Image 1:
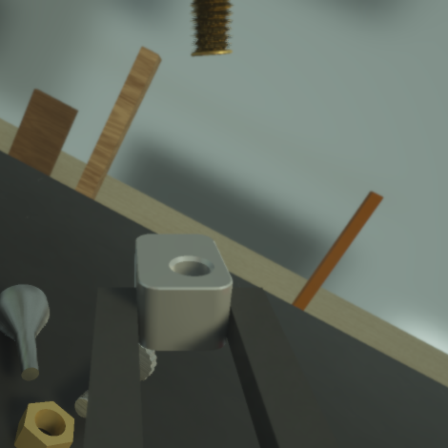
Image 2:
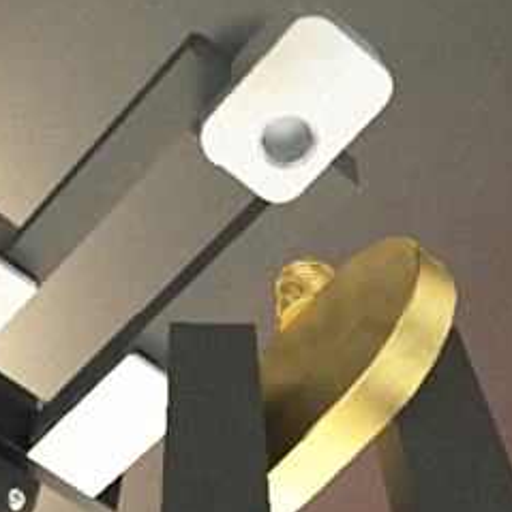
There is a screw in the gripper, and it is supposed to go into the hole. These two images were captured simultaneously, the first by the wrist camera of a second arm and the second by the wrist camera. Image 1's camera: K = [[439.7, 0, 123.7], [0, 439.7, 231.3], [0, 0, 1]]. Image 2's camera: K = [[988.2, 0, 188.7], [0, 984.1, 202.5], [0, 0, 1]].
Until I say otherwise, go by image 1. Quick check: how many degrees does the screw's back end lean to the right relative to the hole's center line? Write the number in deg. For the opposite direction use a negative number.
-4.3
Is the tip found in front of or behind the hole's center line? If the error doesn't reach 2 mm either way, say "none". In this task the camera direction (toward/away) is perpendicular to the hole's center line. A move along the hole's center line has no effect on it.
In front
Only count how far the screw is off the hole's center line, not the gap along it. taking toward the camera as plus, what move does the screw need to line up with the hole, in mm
-3 mm
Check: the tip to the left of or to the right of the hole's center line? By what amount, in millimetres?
1 mm right
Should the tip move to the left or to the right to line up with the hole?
Left
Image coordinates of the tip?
[211, 54]
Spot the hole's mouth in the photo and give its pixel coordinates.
[191, 265]
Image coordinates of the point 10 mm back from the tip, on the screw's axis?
[211, 7]
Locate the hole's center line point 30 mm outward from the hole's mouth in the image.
[198, 163]
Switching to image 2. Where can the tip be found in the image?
[307, 285]
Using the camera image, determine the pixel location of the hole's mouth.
[287, 141]
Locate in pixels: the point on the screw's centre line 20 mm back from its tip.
[314, 348]
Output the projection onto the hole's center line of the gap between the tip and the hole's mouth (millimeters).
57
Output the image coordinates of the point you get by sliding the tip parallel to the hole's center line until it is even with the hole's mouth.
[278, 155]
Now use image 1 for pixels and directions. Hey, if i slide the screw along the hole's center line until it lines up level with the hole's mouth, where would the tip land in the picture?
[196, 271]
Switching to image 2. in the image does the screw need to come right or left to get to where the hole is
right
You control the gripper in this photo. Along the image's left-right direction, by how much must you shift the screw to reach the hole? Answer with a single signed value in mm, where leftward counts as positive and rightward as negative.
-3 mm
